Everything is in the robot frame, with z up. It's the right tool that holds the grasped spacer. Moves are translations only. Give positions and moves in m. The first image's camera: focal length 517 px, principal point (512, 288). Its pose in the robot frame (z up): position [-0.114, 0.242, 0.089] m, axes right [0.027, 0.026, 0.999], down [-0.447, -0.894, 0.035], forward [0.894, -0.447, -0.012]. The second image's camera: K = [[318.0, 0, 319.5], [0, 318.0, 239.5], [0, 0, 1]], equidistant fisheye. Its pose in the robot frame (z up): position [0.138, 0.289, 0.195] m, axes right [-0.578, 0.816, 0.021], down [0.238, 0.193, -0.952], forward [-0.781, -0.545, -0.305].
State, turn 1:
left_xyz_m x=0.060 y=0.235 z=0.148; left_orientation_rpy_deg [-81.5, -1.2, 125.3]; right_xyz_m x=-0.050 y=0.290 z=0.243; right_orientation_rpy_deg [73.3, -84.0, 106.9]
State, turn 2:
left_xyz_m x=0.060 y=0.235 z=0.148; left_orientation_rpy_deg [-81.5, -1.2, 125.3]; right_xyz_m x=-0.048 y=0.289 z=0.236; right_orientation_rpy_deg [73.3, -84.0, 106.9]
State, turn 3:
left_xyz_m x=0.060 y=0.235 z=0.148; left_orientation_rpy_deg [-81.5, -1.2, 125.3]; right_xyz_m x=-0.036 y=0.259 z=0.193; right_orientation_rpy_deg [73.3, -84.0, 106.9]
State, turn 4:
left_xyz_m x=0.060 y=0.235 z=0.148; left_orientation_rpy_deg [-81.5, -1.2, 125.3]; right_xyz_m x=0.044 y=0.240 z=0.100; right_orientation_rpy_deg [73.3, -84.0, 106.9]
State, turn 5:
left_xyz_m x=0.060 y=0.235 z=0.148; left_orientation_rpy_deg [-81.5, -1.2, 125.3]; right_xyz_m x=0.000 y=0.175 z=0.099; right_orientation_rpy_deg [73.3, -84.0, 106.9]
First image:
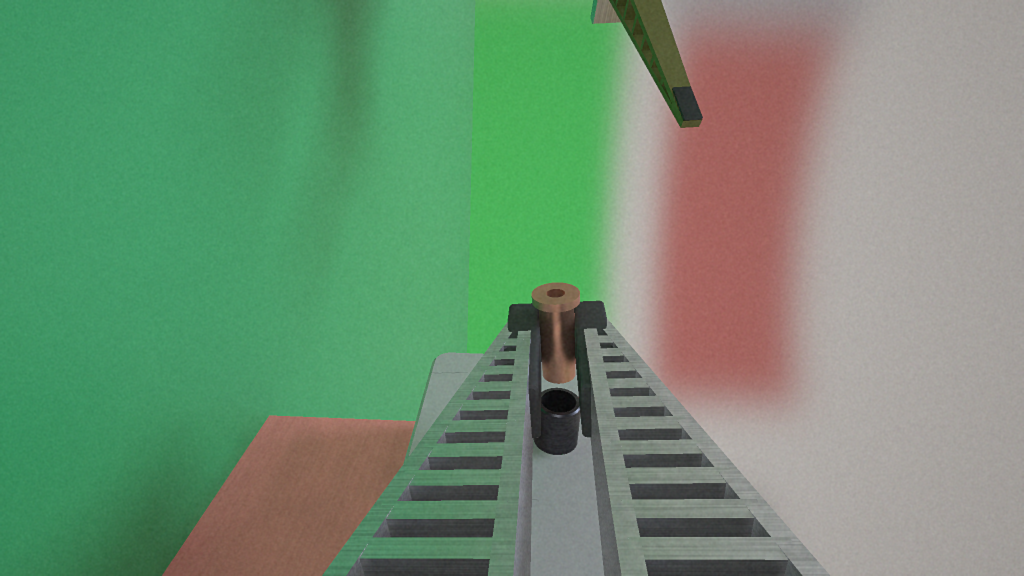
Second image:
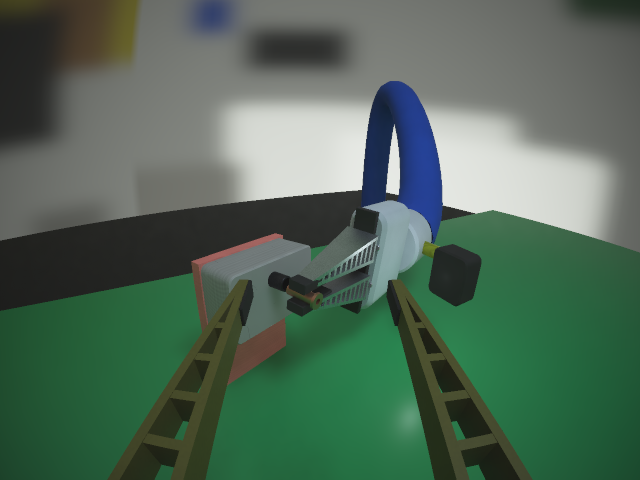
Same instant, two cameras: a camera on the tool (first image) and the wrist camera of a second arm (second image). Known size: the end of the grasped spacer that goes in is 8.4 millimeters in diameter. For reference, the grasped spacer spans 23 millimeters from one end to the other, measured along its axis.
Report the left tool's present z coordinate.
0.148
